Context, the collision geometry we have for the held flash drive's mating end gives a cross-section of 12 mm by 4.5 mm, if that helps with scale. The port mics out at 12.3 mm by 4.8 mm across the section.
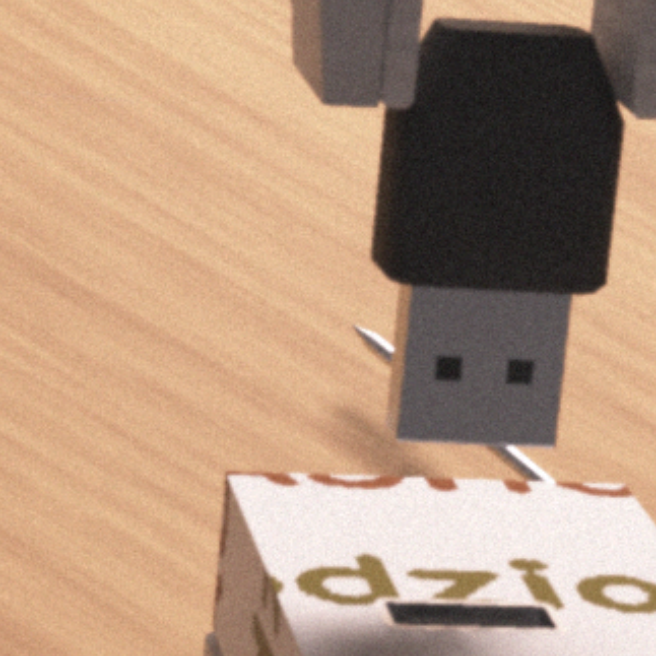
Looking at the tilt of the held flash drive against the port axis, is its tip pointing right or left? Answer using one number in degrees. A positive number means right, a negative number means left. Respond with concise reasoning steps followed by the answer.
Tip at (470, 438)
30 mm back along its center line: (512, 32)
If it were straight, that would be at (513, 36)
The difference has a component of 1.0 px left
At about 14.15 px/mm, that's 1.0 / 14.15 = 0.1 mm
Its tail end leans asin(0.1 / 30) = 0° that way
Answer: 0

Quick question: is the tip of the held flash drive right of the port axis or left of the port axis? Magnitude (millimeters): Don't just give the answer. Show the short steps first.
Tip at (470, 438), port at (470, 615)
Gap along the axis ≈ 13.2 mm
Pushed straight in, it lands at (451, 605)
Its miss has a component of 19.5 px left
Scale that way ≈ 13.53 px/mm
Offset = 19.5 / 13.53 = 1.4 mm
Answer: 1.4 mm left

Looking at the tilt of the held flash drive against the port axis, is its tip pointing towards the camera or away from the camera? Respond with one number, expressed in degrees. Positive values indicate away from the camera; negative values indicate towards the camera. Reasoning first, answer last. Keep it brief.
If it were straight, the held flash drive would be seen about 73° from end-on
It's seen about 76° from end-on
Its tail end leans 76 - 73 = 3° away from the camera, so its tip points towards the camera
Answer: -3

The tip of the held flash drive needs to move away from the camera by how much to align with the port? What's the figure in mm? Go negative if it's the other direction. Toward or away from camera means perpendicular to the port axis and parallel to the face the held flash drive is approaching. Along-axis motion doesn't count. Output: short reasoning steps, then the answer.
Tip at (470, 438), port at (470, 615)
Gap along the axis ≈ 13.2 mm
Pushed straight in, it lands at (451, 605)
Its miss has a component of 8.0 px away from the camera
Scale that way ≈ 4.66 px/mm
Offset = 8.0 / 4.66 = 1.7 mm
Answer: -1.7

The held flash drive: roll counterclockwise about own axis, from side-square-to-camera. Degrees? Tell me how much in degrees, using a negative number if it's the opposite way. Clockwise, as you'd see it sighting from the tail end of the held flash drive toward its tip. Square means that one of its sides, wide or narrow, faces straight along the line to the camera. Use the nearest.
13
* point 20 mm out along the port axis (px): (498, 358)
